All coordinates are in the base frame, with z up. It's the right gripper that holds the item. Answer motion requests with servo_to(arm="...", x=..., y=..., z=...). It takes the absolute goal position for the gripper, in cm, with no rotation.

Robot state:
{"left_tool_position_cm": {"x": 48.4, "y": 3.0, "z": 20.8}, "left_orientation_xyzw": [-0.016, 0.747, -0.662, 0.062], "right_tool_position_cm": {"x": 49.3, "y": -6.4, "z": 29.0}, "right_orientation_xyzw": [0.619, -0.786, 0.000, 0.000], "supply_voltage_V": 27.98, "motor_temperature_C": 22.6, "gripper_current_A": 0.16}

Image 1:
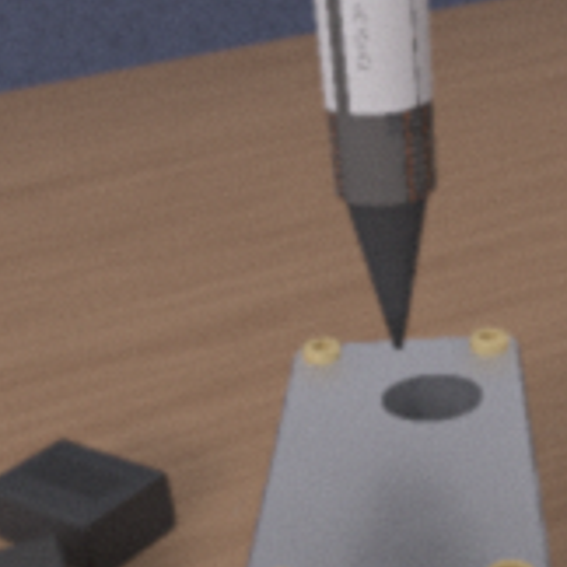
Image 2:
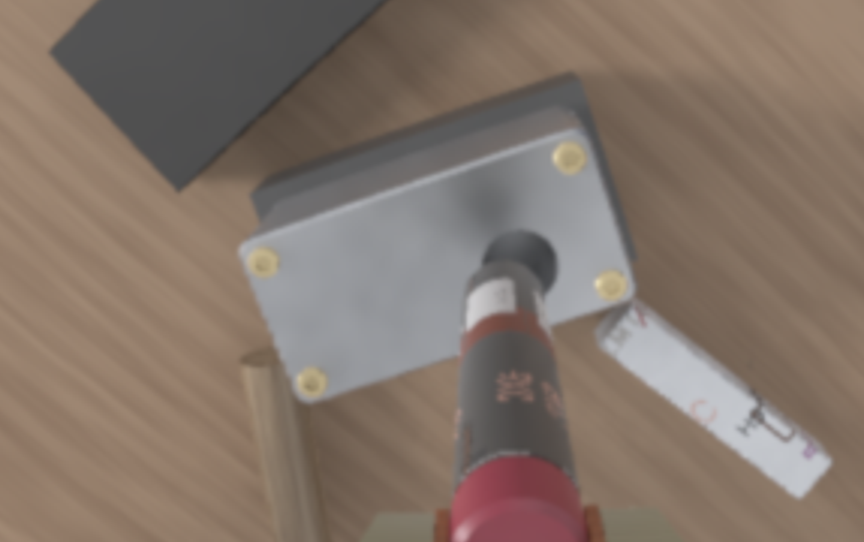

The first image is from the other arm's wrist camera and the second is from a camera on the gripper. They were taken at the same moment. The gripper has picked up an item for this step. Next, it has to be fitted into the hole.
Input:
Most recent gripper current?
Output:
0.16 A

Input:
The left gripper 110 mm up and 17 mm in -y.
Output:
servo_to(arm="left", x=48.4, y=1.3, z=31.8)
